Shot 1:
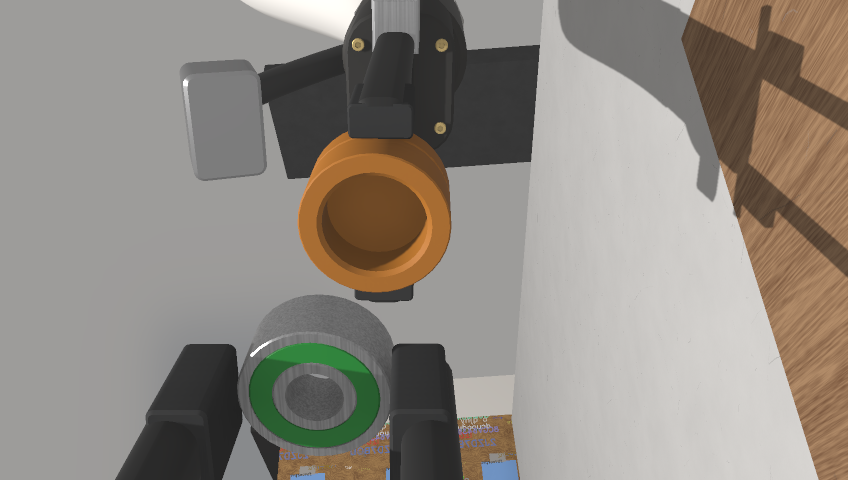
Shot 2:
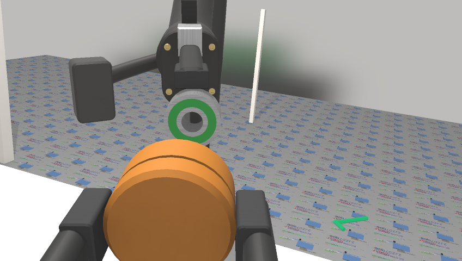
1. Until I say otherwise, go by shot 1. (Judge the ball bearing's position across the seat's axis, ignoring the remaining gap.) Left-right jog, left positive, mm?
-5.3 mm
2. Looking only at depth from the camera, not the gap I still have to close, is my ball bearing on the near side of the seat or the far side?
It's on the far side.
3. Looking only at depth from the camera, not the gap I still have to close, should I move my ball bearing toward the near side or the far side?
Toward the near side.
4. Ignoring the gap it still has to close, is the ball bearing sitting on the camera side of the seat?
No
